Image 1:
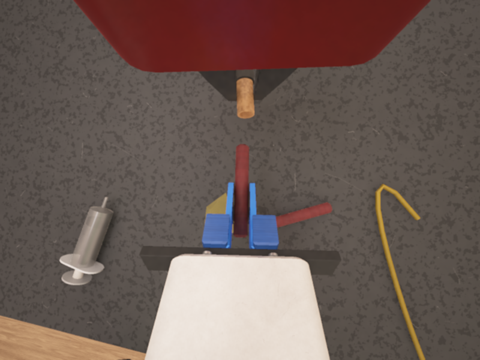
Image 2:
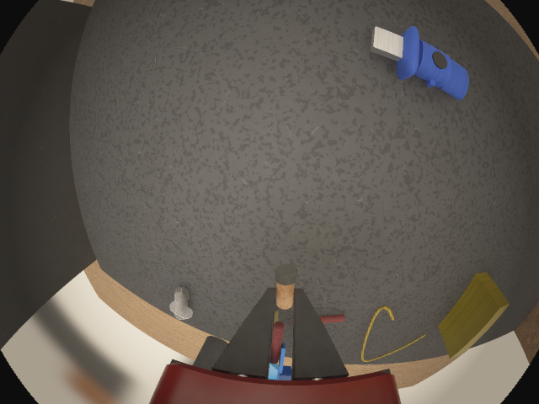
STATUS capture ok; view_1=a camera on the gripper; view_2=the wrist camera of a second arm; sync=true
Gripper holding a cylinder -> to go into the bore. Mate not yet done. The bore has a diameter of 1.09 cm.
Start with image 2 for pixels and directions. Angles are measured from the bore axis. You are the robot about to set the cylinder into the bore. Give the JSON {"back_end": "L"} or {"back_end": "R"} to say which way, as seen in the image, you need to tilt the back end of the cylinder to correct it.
{"back_end": "R"}
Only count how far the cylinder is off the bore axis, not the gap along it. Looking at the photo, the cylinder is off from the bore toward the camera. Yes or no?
Yes
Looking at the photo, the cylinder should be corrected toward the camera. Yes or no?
No
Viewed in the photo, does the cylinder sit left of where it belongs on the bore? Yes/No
Yes
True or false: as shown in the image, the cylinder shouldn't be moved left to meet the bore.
True
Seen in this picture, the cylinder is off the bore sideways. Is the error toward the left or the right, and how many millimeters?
Toward the left, 4 mm
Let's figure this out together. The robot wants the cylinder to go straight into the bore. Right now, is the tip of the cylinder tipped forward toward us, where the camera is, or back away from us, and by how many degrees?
Back away from us, 6 degrees.
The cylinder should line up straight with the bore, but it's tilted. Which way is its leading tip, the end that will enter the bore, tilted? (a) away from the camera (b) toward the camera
a
